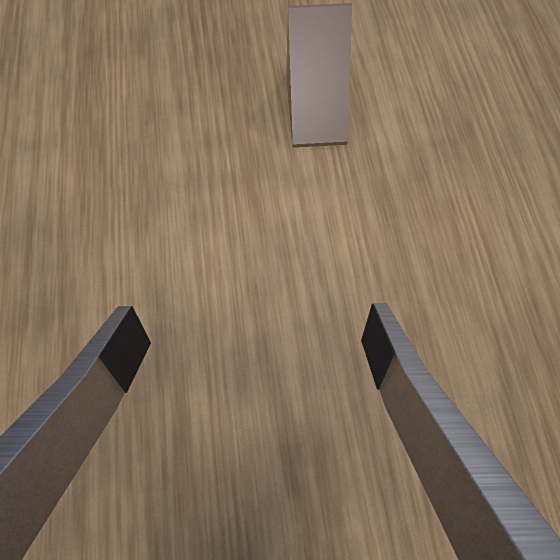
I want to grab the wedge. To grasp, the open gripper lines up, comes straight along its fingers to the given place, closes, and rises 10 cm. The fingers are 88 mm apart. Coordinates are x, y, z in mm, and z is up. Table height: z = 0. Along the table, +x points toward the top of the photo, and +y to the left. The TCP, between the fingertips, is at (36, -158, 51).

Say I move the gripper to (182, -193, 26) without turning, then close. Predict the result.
The fingers miss it, and close on air.

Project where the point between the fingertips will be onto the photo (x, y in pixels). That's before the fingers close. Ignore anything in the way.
(321, 82)

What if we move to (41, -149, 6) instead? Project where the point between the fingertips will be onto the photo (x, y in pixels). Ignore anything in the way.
(248, 318)

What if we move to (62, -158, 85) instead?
(244, 224)

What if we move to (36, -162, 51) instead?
(265, 324)

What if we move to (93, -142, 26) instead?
(231, 218)

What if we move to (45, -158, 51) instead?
(254, 302)

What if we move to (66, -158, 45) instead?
(257, 254)

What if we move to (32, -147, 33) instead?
(234, 334)
